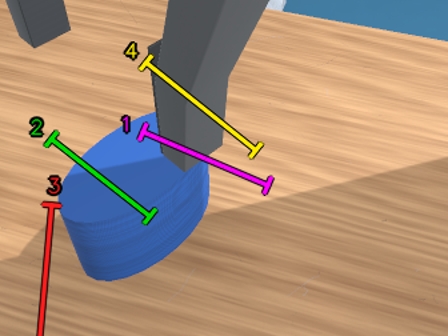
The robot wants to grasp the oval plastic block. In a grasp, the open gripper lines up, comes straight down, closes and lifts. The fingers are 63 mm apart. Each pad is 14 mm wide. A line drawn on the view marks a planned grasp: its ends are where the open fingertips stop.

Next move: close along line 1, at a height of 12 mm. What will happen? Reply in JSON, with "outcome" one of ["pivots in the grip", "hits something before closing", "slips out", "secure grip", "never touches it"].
{"outcome": "slips out"}
